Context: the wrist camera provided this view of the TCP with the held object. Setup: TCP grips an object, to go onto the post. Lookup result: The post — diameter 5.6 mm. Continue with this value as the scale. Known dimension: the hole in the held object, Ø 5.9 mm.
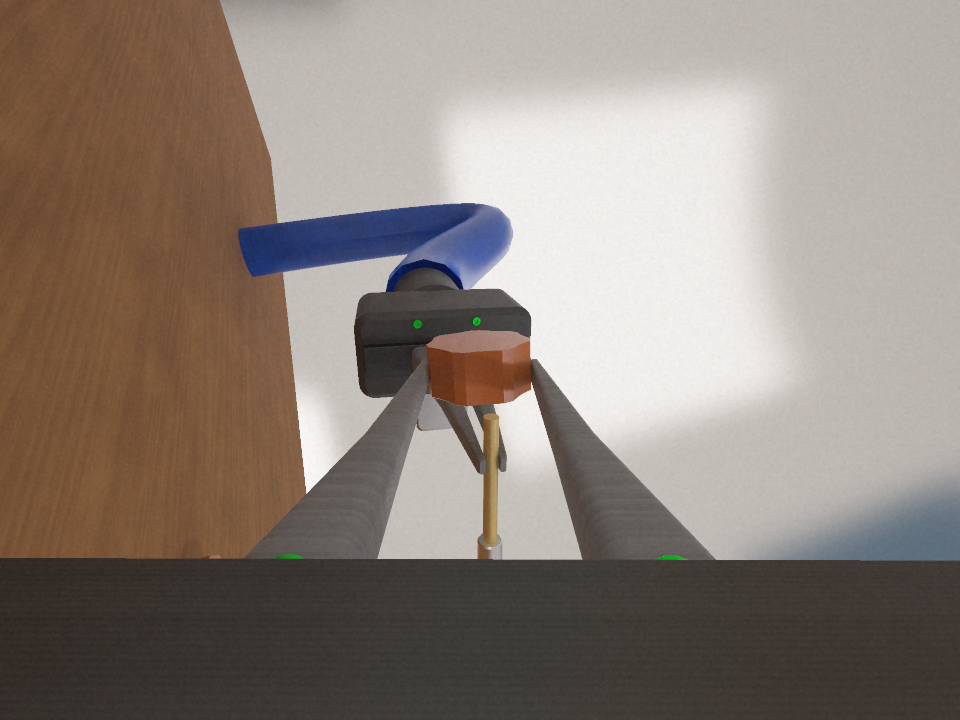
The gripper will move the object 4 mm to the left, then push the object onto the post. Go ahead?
No. That move goes the wrong way. Tilt the object's rear end 2.7° to the right and 3.6° toward the viewer, pivoting on its leading end. Shift the object 4 mm to the right. Then slide it straight on.
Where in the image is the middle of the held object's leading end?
(480, 388)
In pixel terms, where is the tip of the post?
(491, 416)
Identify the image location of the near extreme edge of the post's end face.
(491, 420)
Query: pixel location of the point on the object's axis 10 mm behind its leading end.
(479, 360)
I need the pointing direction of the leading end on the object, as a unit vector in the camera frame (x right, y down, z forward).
[0.04, 0.97, 0.26]
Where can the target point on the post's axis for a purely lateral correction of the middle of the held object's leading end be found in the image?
(491, 389)
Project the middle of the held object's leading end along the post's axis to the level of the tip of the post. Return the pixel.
(480, 416)
